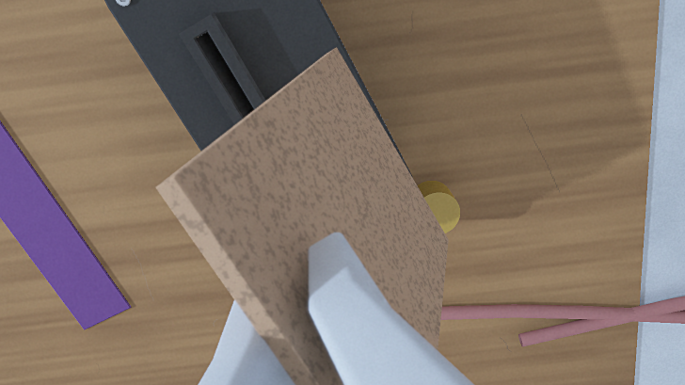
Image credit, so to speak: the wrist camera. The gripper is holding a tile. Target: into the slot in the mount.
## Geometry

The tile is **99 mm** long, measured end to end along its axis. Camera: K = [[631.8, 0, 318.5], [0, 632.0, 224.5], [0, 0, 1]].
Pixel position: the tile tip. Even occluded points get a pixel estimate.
[389, 150]
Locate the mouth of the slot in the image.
[260, 133]
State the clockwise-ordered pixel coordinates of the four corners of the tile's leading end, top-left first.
[326, 53], [336, 47], [448, 239], [438, 243]
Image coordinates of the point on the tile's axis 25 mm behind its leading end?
[376, 182]
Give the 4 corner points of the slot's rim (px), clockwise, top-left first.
[195, 38], [207, 31], [319, 219], [308, 224]
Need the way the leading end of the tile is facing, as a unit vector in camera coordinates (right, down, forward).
[0.22, -0.41, 0.89]
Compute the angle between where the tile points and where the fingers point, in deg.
14
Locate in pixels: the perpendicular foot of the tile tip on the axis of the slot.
[258, 142]
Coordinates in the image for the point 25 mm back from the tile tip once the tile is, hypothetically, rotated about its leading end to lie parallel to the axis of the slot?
[402, 177]
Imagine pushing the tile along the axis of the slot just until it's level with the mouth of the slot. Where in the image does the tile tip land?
[385, 141]
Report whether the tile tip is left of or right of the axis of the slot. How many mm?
36 mm right
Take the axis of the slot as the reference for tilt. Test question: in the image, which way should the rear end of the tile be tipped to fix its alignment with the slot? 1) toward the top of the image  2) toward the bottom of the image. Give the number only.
1
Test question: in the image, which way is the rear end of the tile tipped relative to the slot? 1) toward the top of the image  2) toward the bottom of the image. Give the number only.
2
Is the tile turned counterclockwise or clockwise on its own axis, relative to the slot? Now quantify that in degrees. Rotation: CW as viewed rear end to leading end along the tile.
3° counterclockwise
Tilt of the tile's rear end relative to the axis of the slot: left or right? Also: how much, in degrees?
14° left
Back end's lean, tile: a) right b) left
b
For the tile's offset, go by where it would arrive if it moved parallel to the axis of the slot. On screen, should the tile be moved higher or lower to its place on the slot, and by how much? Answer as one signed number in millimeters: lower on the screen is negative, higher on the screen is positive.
+2 mm
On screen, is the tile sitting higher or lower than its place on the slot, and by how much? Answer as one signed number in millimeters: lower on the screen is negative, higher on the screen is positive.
-2 mm
